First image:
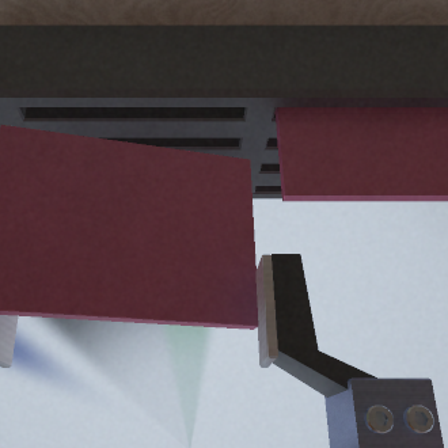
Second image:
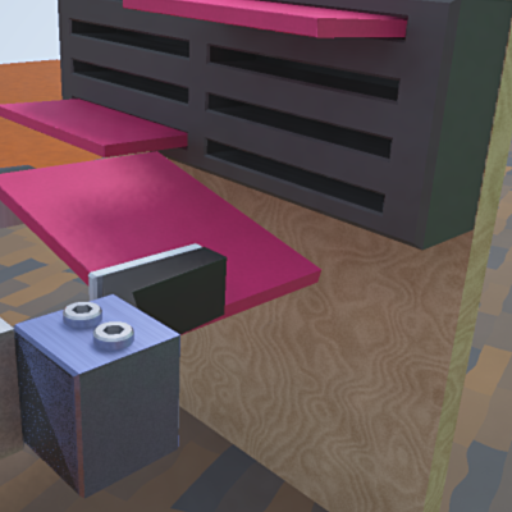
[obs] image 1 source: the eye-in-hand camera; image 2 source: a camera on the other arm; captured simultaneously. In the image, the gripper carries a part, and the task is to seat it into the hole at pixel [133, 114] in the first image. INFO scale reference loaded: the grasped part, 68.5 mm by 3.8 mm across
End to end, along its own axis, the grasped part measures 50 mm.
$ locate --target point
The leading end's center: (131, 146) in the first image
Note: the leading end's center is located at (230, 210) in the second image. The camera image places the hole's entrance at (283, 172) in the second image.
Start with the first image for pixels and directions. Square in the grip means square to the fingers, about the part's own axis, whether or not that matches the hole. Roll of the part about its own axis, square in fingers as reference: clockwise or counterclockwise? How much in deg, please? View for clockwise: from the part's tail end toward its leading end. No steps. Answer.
13° clockwise

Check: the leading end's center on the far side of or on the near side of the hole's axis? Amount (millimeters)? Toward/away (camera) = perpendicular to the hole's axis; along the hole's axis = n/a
8 mm to the near side

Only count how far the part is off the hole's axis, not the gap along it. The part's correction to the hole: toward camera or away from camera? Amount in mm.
Away from camera, 8 mm.

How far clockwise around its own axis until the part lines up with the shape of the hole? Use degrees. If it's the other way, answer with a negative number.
-13

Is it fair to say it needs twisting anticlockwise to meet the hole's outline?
Yes
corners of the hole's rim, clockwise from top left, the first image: (18, 108), (245, 108), (243, 119), (24, 119)
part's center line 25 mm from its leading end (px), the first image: (127, 226)
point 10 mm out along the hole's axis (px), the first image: (131, 140)
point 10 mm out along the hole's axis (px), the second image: (258, 177)
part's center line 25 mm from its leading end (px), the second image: (155, 229)
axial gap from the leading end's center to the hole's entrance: 19 mm
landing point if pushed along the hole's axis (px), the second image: (278, 199)
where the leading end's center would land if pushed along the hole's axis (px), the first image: (134, 94)
